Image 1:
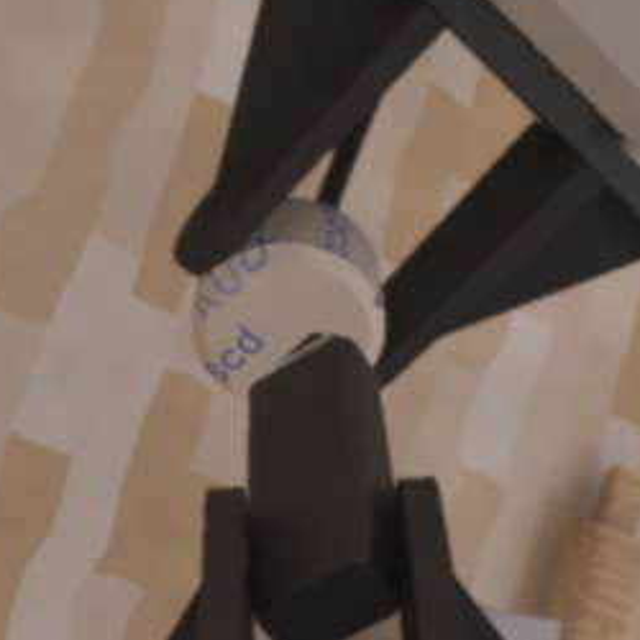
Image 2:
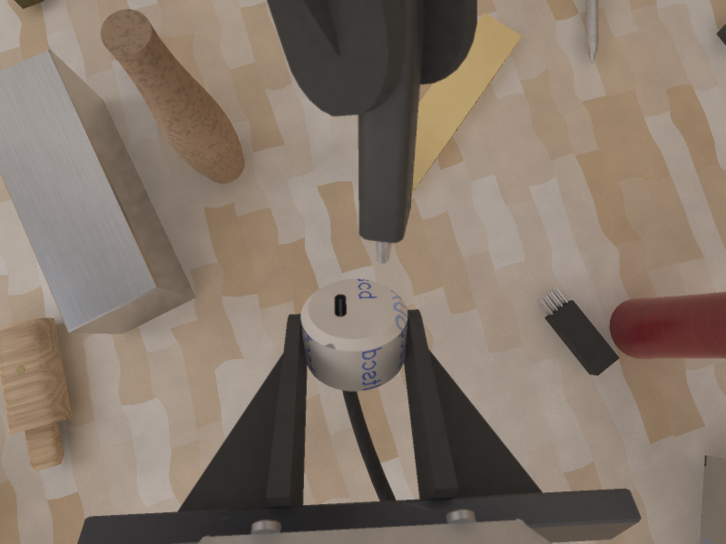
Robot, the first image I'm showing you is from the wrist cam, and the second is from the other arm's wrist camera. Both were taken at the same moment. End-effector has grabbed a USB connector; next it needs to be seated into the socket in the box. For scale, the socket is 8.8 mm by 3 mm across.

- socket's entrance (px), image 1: (301, 354)
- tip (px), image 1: (311, 352)
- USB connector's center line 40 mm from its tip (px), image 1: (325, 571)
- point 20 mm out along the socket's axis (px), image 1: (300, 439)
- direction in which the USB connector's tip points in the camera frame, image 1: [-0.05, -0.52, 0.86]
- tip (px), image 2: (384, 251)
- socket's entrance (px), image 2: (340, 305)
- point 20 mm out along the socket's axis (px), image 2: (337, 237)
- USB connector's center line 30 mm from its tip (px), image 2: (390, 100)
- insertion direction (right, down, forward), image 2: [0.01, 0.80, 0.60]
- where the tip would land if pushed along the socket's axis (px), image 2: (382, 337)
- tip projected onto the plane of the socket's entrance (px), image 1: (311, 255)
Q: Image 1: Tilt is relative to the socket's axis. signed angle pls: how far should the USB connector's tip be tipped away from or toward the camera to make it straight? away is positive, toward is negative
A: -2.7°
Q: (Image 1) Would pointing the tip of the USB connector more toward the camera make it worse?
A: No
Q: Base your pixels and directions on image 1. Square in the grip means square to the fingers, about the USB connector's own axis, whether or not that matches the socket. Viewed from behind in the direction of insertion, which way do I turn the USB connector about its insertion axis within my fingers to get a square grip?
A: Clockwise
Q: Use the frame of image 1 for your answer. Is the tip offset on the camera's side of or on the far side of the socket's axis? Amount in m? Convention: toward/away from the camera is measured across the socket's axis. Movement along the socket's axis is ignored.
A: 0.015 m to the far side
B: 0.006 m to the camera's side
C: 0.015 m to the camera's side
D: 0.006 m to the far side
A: C
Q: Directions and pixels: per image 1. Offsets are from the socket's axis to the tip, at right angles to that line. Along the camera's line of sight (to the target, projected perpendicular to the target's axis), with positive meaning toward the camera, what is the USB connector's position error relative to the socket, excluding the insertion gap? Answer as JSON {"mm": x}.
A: {"mm": 15}
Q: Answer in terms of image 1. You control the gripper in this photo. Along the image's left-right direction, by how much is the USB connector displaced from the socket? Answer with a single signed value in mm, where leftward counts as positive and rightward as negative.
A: -1 mm
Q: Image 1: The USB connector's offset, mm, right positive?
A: 1 mm
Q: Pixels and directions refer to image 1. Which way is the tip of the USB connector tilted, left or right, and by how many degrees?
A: Left, 2.1 degrees
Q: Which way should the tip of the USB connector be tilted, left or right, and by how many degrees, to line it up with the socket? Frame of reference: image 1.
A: Right, 2.1 degrees
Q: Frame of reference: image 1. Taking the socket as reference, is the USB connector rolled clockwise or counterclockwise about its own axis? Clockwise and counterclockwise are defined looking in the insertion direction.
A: clockwise
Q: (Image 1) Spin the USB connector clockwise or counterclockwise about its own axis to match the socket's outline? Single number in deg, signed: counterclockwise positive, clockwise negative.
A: 14.4
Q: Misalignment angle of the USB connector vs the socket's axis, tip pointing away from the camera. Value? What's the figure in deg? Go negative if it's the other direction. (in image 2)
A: 3.4
